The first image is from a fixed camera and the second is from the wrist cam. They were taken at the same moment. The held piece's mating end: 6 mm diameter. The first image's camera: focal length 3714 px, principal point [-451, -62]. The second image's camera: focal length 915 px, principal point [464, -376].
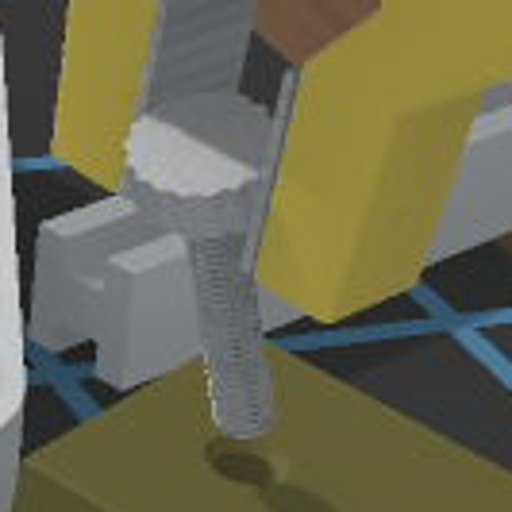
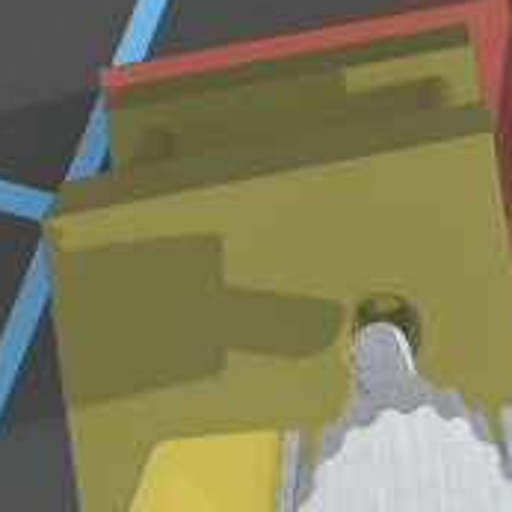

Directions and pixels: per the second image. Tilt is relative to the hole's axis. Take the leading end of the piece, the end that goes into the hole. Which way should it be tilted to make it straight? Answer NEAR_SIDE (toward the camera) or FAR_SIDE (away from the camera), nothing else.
NEAR_SIDE

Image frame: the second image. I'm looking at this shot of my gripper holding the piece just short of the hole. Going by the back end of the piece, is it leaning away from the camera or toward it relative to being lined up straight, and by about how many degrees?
Toward the camera, 22°

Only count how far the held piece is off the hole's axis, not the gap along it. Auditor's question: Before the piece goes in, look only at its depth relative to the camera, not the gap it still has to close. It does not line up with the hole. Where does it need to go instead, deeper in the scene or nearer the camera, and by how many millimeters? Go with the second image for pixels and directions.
Deeper in the scene, 2.1 mm

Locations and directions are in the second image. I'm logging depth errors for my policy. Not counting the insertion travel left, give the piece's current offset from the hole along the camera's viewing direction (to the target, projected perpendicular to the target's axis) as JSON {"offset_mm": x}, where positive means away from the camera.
{"offset_mm": -2.1}

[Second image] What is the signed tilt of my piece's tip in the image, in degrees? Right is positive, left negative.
-3°

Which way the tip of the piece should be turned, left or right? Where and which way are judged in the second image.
It should be turned to the right.
